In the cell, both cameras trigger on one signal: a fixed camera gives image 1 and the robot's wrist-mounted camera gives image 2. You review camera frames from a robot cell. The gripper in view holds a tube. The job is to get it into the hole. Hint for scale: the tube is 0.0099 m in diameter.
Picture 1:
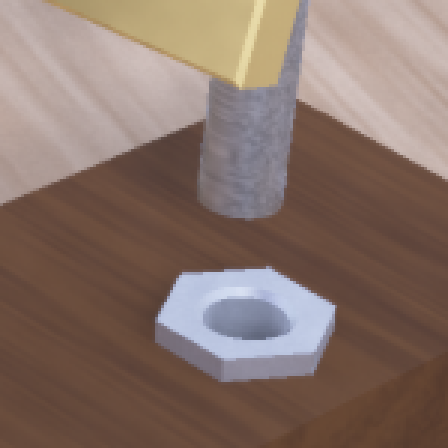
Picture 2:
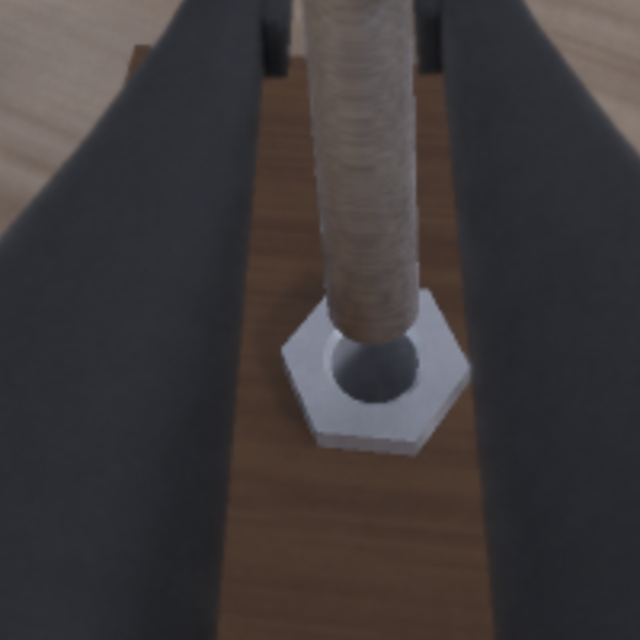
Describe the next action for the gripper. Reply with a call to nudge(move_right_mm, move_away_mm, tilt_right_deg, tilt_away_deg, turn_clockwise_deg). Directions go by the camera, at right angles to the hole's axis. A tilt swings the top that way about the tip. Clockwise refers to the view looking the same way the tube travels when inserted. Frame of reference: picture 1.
nudge(2.2, 3.4, -1, -4, 0)
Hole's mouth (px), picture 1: [246, 313]
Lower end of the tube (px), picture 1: [239, 198]
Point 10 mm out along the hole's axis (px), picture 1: [254, 240]
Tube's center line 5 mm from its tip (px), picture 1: [244, 159]
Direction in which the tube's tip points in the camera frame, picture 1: [-0.13, 0.84, 0.52]
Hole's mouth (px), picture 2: [374, 358]
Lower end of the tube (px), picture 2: [373, 304]
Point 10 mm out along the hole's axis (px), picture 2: [373, 309]
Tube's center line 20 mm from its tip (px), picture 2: [366, 178]
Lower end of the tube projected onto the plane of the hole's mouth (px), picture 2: [376, 390]
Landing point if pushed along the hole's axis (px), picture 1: [227, 326]
